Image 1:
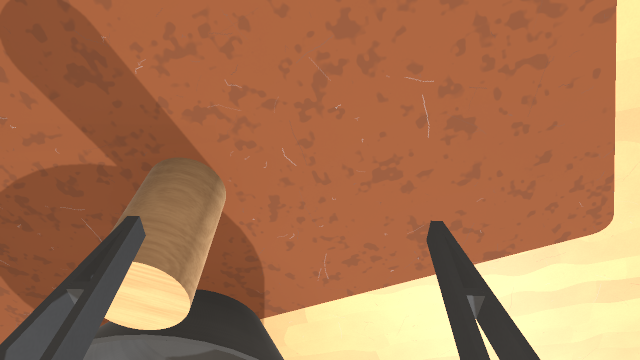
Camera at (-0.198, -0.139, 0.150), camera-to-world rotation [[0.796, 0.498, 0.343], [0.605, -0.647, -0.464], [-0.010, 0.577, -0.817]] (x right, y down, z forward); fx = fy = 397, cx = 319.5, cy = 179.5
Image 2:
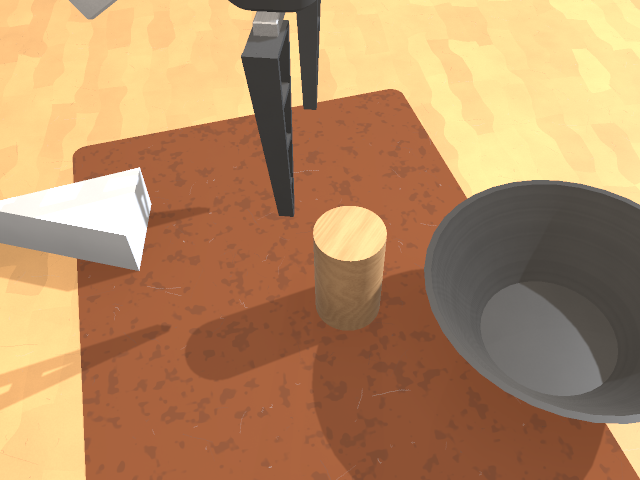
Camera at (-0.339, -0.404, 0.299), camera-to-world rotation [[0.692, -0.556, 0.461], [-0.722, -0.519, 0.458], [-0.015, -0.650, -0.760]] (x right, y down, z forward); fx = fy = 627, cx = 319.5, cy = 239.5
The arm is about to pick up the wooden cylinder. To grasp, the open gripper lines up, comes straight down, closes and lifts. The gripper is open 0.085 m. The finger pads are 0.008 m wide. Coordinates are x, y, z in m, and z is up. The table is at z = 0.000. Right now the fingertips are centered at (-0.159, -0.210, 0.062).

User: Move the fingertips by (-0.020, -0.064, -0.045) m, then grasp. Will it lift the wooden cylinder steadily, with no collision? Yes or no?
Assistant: Yes

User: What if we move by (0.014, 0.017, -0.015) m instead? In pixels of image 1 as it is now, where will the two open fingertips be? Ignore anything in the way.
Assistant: (221, 182) and (486, 187)

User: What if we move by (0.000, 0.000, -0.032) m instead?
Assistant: (175, 167) and (409, 170)

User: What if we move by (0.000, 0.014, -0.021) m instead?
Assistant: (184, 155) and (446, 160)
